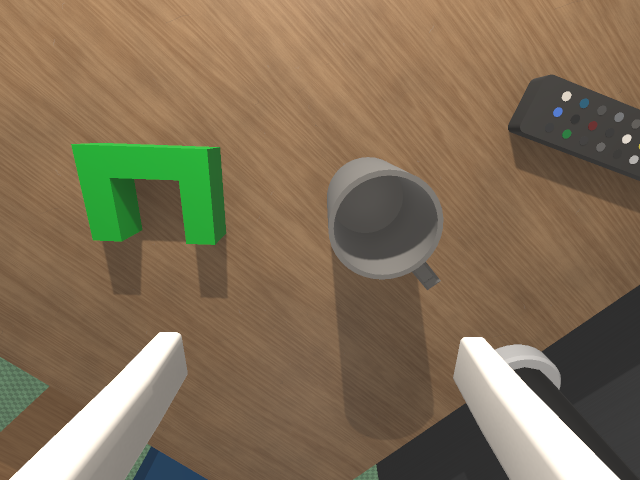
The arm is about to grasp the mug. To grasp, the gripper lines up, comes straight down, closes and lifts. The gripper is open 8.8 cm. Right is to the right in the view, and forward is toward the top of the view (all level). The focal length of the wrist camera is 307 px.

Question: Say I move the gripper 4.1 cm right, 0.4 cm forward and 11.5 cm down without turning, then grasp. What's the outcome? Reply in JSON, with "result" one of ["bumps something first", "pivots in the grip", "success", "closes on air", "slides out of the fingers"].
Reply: {"result": "success"}

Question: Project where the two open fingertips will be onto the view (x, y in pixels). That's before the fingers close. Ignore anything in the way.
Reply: (317, 232) and (448, 234)
